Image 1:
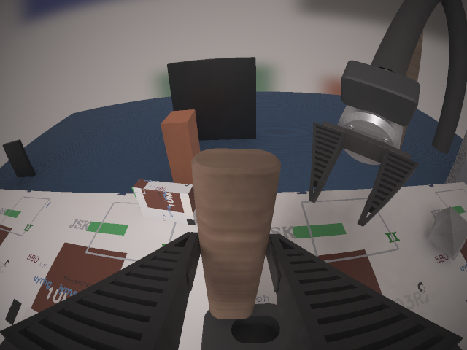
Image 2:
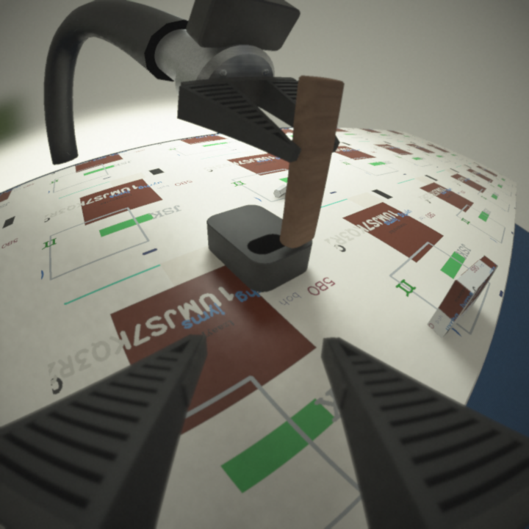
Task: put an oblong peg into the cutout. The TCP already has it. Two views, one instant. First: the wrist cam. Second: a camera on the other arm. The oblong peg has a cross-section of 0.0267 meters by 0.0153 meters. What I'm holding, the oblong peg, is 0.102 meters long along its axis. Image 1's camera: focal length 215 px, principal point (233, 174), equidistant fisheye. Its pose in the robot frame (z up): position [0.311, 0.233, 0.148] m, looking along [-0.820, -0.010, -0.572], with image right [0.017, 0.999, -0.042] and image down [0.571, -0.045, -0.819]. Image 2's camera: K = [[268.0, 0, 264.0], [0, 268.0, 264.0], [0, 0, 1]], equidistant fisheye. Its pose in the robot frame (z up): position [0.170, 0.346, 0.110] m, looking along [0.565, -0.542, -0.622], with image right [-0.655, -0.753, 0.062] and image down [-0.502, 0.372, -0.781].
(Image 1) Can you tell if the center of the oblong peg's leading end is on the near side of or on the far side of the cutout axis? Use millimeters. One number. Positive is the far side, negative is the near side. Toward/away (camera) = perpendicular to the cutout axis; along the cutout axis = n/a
+12.6

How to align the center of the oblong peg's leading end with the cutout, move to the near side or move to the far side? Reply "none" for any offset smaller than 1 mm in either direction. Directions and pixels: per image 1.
Near side

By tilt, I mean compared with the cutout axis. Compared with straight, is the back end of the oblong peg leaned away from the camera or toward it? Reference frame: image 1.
Away from the camera

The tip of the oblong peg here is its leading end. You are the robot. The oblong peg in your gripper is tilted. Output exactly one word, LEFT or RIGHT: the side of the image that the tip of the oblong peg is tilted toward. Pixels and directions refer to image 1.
LEFT

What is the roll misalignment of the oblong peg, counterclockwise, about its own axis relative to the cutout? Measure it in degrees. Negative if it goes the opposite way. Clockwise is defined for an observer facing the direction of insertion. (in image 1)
0

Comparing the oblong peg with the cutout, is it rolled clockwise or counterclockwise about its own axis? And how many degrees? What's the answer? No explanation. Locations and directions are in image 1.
0°

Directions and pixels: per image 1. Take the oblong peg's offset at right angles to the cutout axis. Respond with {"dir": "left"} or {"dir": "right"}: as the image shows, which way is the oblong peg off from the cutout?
{"dir": "left"}

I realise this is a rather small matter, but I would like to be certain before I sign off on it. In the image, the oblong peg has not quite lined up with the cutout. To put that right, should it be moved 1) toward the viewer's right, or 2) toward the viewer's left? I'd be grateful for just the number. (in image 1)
1
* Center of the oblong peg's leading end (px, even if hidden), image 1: (231, 309)
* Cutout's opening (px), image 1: (255, 329)
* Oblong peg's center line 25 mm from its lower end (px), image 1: (231, 291)
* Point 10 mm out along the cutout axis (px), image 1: (256, 325)
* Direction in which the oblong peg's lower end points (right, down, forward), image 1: [-0.02, 0.86, 0.51]
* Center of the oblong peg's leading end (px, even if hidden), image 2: (297, 238)
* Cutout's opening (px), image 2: (267, 243)
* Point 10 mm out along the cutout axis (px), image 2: (268, 230)
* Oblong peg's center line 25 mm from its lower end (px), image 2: (302, 206)
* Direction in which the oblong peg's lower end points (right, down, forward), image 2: [-0.06, 0.72, 0.70]
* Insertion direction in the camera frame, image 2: [-0.06, 0.78, 0.62]
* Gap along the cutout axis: 5.7 mm
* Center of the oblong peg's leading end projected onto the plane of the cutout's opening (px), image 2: (296, 245)
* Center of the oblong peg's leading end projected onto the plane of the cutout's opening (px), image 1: (231, 311)

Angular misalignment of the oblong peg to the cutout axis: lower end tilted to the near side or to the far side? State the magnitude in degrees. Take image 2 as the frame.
6° to the far side

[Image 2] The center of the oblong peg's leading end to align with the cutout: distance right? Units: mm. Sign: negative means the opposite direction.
-19.3

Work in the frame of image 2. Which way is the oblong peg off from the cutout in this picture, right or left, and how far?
Right, 19.3 mm
